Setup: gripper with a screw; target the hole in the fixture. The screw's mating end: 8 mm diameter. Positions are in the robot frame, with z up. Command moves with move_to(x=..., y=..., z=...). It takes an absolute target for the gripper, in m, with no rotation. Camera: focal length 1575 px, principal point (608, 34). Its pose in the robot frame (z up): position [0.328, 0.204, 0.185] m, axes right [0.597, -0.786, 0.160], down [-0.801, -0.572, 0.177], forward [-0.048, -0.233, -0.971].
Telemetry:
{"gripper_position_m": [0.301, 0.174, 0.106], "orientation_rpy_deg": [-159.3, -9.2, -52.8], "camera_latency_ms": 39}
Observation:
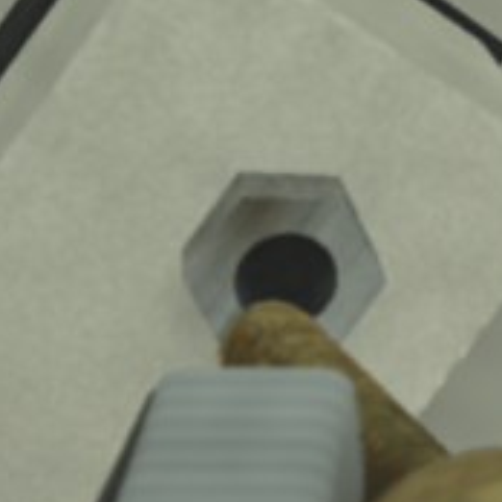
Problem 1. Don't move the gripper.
move_to(x=0.301, y=0.174, z=0.106)
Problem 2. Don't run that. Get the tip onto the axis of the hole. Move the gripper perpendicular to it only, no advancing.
move_to(x=0.302, y=0.172, z=0.106)
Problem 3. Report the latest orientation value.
[-159.3, -9.2, -52.8]
